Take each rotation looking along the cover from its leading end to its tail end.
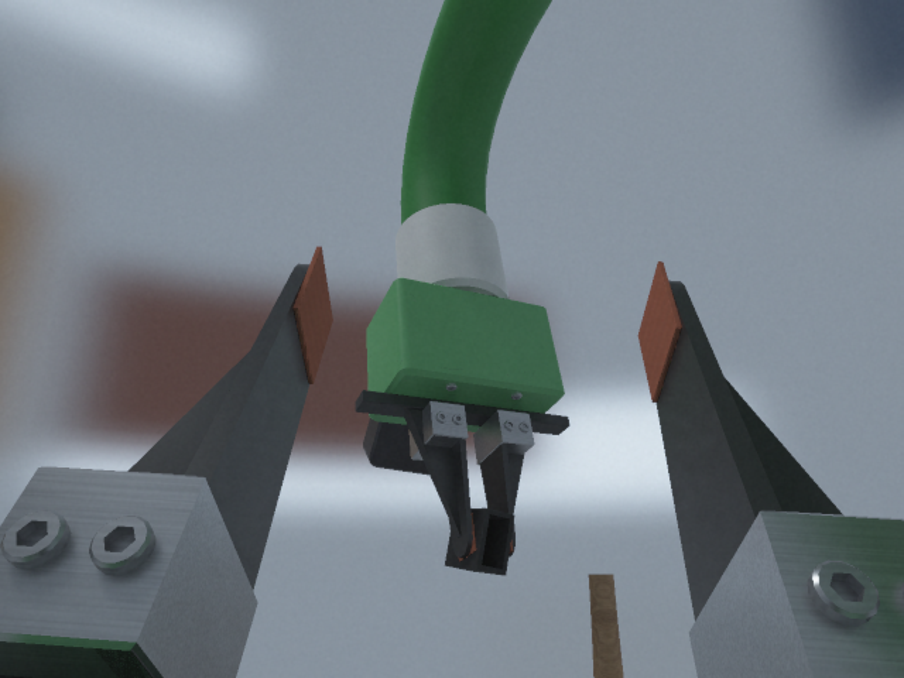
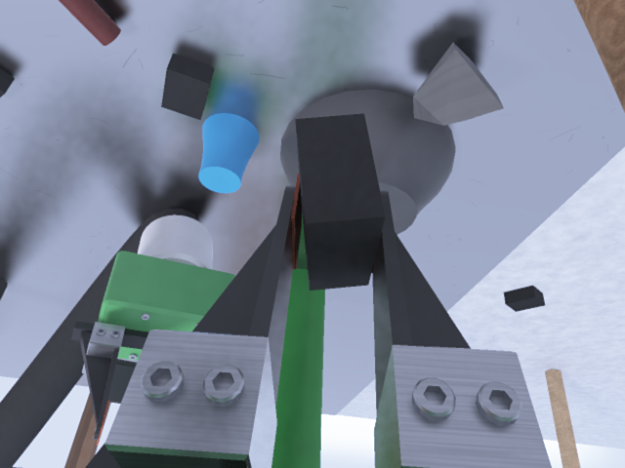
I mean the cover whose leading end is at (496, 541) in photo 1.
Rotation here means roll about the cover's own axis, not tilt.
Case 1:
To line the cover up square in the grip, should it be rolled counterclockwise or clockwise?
Counterclockwise
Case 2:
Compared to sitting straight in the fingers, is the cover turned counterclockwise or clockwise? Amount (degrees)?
Clockwise, 9°
